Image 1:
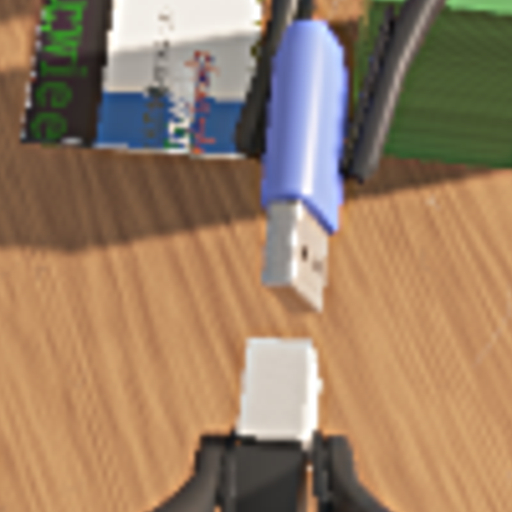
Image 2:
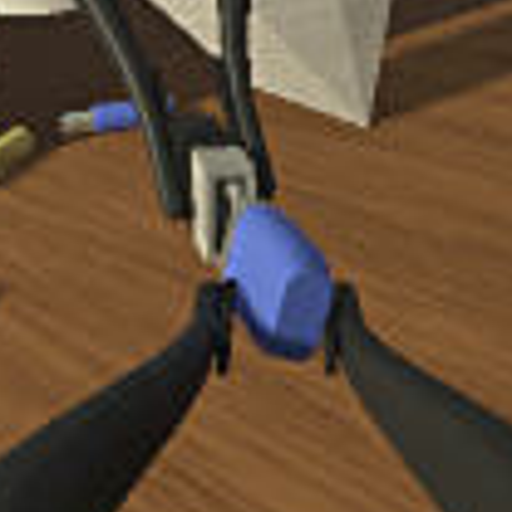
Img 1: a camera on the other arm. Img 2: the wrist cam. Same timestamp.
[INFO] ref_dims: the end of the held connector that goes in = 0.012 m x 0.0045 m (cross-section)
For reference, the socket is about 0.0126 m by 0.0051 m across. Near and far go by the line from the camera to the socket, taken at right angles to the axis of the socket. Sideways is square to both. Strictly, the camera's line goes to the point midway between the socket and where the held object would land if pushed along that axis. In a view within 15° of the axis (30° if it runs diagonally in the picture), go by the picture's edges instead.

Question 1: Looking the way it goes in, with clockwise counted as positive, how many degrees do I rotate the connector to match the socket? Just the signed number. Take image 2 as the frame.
-16
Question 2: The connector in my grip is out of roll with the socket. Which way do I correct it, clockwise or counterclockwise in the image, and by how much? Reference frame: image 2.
Counterclockwise, by 16°.
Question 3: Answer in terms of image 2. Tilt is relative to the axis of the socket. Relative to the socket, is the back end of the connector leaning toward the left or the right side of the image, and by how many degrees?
Toward the right side, 2 degrees
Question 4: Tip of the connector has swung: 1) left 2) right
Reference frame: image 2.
1
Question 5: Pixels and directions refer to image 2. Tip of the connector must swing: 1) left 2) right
2
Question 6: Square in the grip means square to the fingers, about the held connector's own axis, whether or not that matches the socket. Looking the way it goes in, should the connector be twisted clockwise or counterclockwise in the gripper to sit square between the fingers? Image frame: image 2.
It should be twisted counterclockwise in the gripper.
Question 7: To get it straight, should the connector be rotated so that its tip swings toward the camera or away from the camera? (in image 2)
Toward the camera
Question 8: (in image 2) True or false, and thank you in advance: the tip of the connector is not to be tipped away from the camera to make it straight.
True
